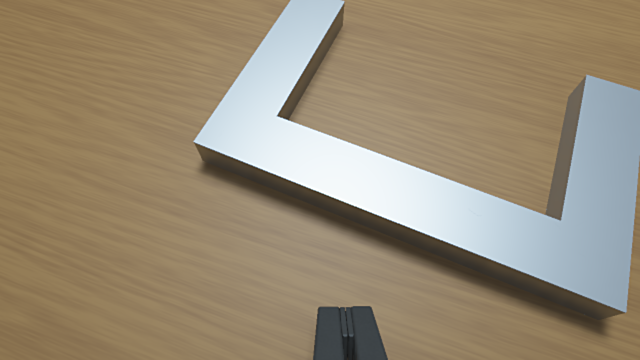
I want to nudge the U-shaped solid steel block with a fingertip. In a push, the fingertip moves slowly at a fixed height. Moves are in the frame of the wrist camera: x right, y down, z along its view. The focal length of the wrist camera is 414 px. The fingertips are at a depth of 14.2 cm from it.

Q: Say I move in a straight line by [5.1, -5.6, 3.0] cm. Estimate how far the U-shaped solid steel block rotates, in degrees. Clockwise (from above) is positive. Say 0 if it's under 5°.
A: -23
